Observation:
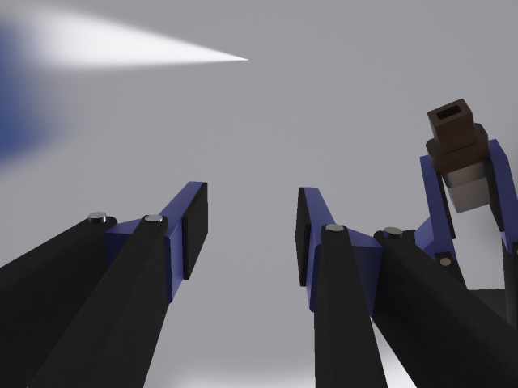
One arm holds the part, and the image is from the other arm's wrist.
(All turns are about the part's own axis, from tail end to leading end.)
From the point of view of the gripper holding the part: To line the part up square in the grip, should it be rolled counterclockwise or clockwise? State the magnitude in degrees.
8.1° counterclockwise

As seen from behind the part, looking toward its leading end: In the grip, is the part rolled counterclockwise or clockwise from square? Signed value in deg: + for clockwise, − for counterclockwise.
8.1

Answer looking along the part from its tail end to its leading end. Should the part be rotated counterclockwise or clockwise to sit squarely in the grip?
counterclockwise
